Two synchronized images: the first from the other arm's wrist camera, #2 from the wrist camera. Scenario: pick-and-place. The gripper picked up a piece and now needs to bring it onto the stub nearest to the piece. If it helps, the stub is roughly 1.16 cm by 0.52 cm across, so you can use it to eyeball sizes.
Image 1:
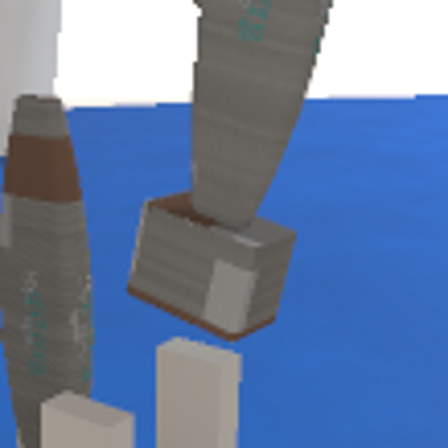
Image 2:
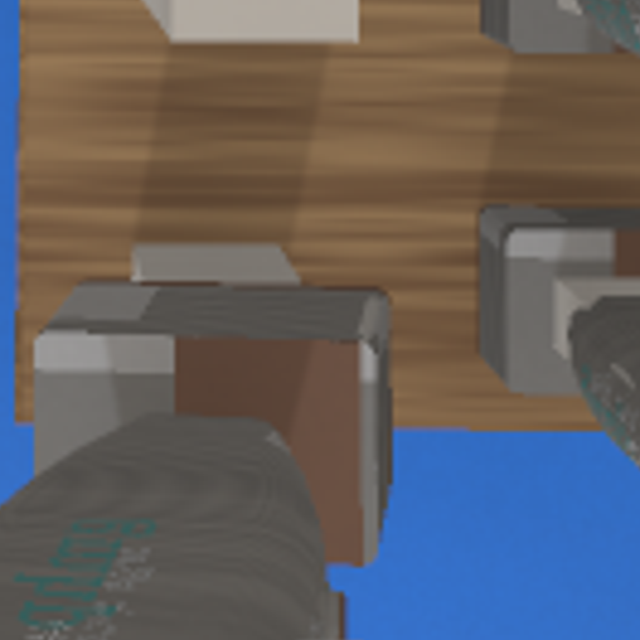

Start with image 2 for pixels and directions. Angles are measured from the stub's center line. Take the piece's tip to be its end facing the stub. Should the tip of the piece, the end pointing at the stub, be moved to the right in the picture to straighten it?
No
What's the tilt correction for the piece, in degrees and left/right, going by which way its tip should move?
11.0° left
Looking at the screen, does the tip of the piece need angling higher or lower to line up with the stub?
Lower
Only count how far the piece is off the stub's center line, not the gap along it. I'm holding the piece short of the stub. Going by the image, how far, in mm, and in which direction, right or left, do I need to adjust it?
2 mm, right
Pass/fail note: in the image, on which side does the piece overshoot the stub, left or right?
Left
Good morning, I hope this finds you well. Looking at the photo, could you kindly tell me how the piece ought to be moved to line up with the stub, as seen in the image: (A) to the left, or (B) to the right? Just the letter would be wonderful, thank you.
B
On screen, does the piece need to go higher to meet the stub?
No
